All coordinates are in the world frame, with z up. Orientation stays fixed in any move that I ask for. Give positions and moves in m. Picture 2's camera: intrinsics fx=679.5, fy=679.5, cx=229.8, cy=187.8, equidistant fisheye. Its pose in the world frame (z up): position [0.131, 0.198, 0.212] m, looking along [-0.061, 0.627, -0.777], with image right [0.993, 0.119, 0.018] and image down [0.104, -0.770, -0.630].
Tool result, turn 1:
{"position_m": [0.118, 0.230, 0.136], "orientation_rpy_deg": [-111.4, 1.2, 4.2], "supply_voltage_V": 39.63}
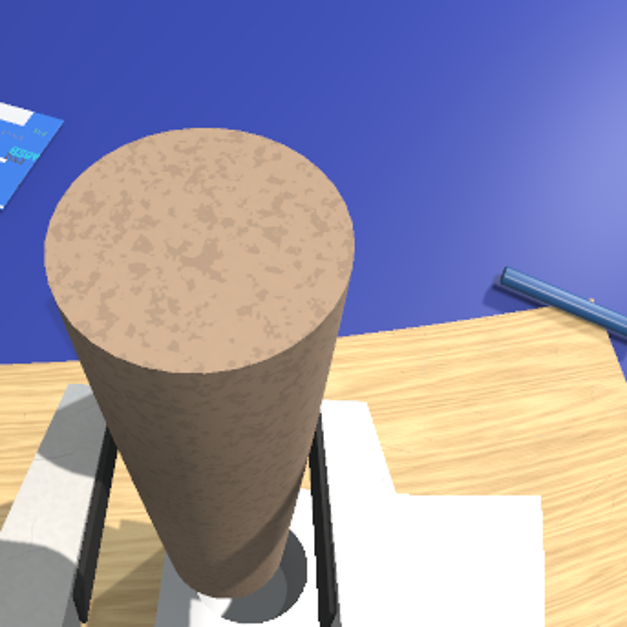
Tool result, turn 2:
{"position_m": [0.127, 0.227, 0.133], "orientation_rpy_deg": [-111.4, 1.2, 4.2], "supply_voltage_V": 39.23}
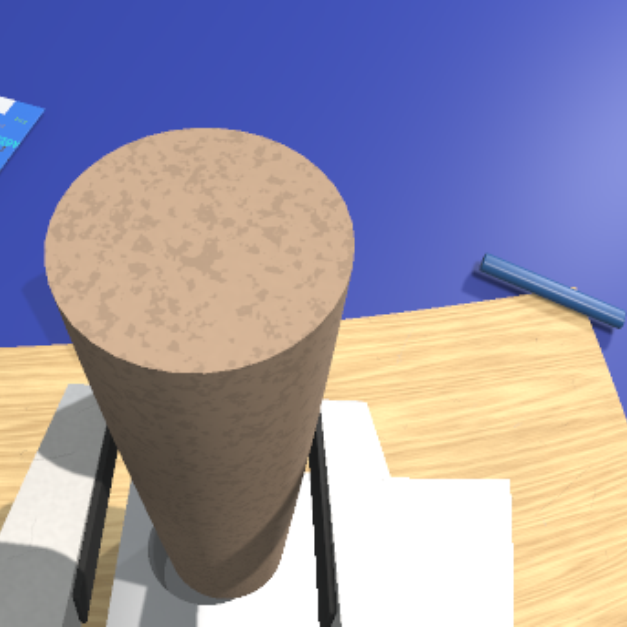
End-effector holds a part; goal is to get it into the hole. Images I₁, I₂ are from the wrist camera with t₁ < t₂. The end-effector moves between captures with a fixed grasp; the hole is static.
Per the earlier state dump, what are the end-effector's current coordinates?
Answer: [0.127, 0.227, 0.133]
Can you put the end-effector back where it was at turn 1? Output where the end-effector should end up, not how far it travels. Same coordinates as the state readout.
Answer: [0.118, 0.230, 0.136]
